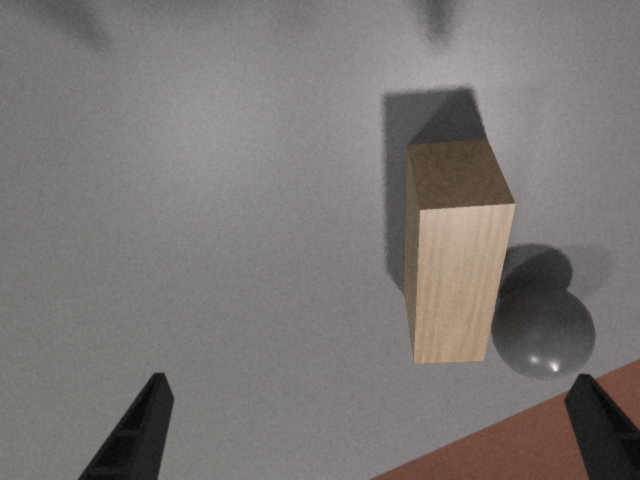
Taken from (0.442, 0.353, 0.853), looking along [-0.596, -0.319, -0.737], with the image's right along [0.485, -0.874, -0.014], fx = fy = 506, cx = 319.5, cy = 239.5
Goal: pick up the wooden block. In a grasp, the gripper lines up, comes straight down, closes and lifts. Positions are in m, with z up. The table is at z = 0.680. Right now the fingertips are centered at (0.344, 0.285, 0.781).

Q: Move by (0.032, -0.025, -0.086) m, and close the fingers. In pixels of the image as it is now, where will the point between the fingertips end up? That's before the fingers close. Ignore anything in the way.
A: (460, 156)

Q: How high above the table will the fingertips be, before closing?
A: 0.015 m

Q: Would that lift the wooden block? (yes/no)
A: yes

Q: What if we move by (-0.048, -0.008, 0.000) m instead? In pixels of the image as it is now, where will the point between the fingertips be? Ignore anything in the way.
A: (309, 462)

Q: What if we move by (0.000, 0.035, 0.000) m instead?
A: (245, 346)
